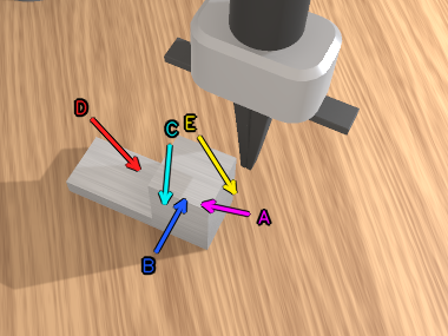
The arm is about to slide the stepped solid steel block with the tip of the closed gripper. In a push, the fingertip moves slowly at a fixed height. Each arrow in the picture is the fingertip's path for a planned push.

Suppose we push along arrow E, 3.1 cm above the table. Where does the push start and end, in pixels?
From (199, 137) to (234, 192)

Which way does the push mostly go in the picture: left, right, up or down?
down

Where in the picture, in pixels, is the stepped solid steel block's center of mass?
(173, 190)

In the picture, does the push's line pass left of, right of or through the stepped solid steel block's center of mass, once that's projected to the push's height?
Right of it

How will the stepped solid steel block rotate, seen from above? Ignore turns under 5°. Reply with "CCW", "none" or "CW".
CW
